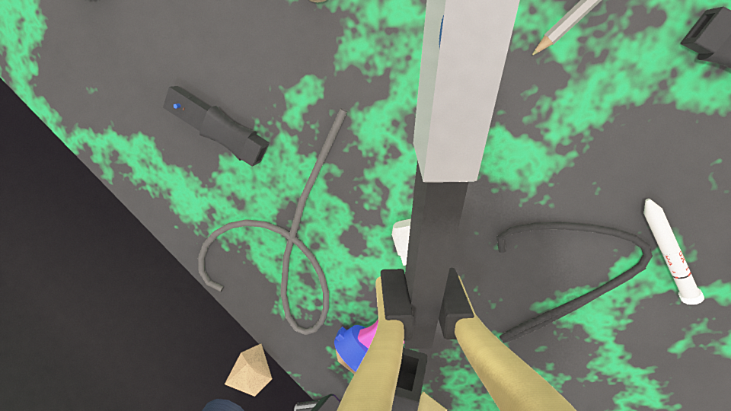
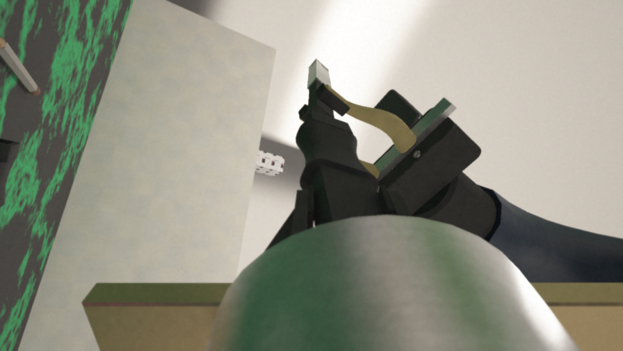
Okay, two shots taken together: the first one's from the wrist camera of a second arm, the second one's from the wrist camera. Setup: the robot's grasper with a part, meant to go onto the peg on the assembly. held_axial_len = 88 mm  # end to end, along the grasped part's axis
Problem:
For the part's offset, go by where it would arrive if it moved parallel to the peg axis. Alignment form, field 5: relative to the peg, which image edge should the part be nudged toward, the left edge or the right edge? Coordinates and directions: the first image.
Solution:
Right edge
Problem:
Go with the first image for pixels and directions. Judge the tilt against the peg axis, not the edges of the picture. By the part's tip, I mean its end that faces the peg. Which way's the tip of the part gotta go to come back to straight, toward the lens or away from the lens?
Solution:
Toward
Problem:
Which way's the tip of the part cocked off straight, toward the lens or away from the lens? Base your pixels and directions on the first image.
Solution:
Away
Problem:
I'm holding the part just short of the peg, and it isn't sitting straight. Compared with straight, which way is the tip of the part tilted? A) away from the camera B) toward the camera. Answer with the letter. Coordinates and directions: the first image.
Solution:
A
